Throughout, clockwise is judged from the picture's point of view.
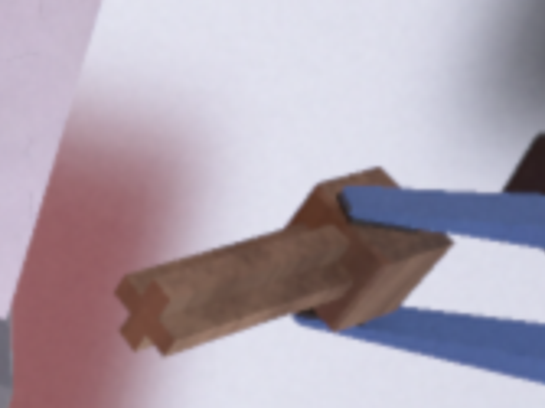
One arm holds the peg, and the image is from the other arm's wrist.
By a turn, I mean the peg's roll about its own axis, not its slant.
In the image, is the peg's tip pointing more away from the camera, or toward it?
Toward
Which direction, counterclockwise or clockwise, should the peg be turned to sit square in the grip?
Counterclockwise
